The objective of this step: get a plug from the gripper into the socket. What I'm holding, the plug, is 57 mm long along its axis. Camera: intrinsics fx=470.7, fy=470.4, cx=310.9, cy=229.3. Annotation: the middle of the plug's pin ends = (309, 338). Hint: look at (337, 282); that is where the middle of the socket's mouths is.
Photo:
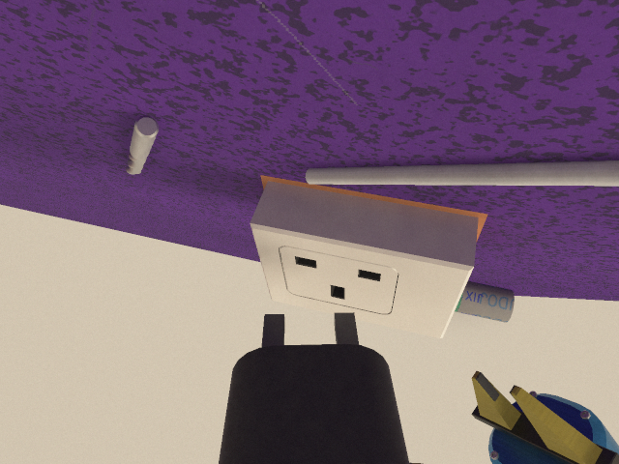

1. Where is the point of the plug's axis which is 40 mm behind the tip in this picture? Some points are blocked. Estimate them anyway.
(313, 451)

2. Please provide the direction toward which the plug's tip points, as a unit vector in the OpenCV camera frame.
[-0.02, -0.53, 0.85]

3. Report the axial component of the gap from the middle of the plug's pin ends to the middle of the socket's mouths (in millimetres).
22.8 mm

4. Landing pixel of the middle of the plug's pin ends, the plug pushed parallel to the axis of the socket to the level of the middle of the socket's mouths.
(326, 279)

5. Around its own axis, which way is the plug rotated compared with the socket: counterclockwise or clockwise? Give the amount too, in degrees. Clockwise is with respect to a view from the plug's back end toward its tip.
0 degrees

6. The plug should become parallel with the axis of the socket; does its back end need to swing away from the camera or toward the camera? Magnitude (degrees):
Away, 26 degrees

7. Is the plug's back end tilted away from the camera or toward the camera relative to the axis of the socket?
Toward

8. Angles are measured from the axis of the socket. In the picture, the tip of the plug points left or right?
left

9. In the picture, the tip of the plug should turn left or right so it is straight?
right
